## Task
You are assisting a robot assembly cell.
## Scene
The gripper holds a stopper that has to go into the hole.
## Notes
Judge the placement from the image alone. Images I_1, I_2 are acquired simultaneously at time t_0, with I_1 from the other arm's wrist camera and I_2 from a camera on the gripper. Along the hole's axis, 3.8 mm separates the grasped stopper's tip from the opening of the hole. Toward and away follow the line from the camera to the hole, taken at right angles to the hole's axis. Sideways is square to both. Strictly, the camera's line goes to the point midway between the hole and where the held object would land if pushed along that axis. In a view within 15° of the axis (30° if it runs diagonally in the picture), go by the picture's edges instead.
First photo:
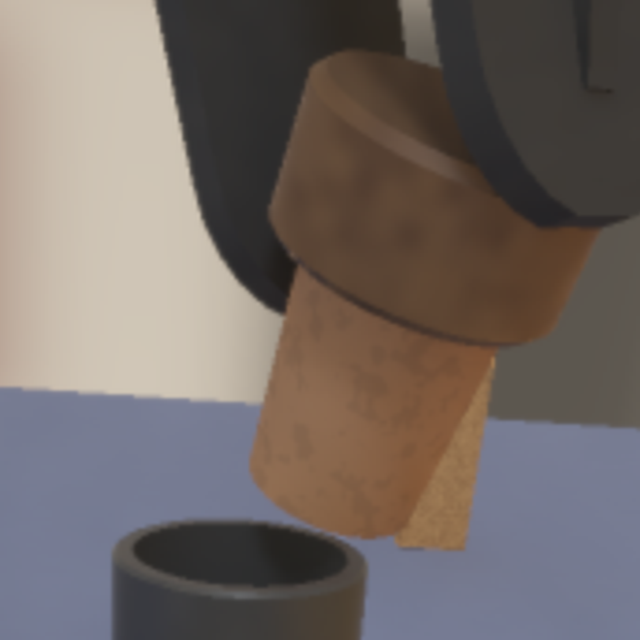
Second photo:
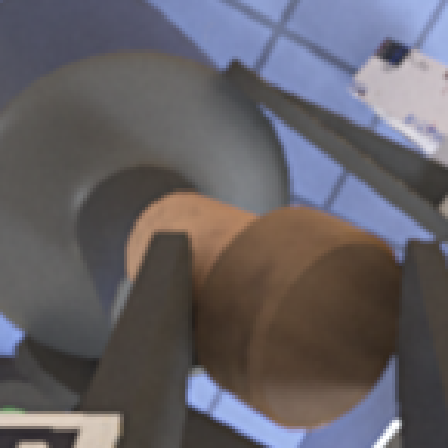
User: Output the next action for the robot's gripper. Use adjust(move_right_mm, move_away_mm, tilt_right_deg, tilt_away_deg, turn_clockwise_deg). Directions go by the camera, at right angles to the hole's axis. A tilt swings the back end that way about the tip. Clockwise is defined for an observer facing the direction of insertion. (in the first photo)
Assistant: adjust(-7.6, -9.9, -14, 16, 0)

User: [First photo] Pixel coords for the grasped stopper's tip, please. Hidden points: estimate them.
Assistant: (330, 486)

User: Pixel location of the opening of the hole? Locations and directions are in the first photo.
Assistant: (241, 552)

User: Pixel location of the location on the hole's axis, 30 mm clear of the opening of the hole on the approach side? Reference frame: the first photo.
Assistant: (258, 162)

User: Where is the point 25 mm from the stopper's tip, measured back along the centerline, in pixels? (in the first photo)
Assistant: (433, 216)

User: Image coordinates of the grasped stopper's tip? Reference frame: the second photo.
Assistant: (176, 248)

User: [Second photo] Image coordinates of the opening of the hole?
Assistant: (189, 313)

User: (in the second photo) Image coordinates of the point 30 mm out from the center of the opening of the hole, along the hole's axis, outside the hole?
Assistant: (250, 424)

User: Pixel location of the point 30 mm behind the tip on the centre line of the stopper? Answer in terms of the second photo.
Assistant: (324, 328)

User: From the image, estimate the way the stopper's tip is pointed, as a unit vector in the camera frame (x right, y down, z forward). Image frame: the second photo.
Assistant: [-0.69, -0.31, 0.65]

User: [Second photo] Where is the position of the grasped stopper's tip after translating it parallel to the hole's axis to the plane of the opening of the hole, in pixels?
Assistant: (170, 237)

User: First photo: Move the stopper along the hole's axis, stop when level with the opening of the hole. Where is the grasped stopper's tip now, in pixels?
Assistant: (327, 527)

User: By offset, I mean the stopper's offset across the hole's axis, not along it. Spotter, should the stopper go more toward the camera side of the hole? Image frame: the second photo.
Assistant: No
